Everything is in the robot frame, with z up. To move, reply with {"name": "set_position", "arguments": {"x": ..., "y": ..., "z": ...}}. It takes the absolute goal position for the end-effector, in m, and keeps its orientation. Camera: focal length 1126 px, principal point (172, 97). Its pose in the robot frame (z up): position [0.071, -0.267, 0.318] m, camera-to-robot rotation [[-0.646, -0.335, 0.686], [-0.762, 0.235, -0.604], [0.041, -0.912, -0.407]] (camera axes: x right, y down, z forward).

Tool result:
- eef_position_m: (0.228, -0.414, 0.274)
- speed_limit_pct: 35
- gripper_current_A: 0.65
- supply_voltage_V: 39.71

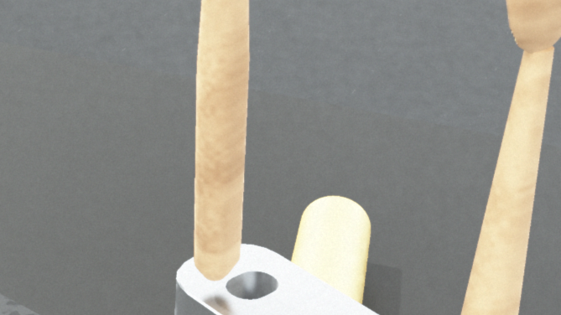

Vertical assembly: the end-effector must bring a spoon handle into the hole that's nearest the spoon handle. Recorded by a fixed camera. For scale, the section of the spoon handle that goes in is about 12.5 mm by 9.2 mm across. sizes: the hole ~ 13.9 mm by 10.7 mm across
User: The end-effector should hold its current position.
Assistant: {"name": "set_position", "arguments": {"x": 0.228, "y": -0.414, "z": 0.274}}

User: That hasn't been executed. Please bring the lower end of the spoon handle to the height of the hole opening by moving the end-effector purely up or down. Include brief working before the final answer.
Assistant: Now at (0.228, -0.414, 0.274)
Move by (0.000, 0.000, -0.004)
x: 0.228 + 0.000 = 0.228
y: -0.414 + 0.000 = -0.414
z: 0.274 - 0.004 = 0.270
Final answer: {"name": "set_position", "arguments": {"x": 0.228, "y": -0.414, "z": 0.270}}
